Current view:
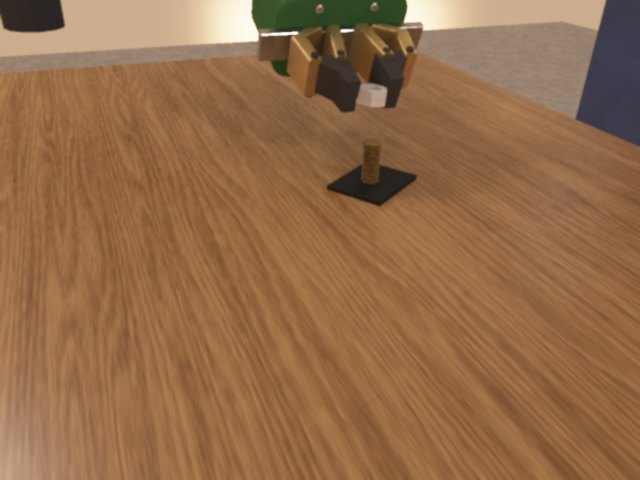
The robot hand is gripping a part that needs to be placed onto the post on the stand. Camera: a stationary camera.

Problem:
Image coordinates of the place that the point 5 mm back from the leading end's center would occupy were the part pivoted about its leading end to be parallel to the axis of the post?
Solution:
[370, 94]
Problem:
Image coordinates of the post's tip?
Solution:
[372, 141]
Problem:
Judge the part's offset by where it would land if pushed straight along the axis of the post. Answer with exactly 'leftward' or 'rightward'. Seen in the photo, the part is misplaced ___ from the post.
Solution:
leftward
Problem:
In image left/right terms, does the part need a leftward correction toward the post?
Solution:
No
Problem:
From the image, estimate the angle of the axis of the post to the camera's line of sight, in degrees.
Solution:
69°
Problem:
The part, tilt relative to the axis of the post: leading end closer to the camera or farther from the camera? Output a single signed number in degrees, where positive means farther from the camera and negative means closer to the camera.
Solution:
-2
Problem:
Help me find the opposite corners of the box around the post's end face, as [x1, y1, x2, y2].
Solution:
[363, 138, 381, 144]
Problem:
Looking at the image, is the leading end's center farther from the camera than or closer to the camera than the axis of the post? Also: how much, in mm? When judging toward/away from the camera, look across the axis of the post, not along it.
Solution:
farther, 14.6 mm
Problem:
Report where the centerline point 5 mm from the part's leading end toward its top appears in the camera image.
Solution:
[371, 94]
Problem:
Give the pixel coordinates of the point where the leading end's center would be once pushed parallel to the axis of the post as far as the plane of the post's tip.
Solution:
[368, 132]
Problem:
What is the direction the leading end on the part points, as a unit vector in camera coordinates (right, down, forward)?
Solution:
[-0.10, 0.87, 0.49]
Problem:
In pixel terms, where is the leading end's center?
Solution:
[370, 102]
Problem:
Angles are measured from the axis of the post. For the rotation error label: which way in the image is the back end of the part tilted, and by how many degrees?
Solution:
Right, 4°
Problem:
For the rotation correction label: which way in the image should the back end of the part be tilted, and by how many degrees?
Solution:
Left, 4°
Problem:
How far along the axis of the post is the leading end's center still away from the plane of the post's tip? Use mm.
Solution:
17.0 mm
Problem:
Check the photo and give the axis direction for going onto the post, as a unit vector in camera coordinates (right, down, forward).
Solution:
[-0.02, 0.86, 0.51]
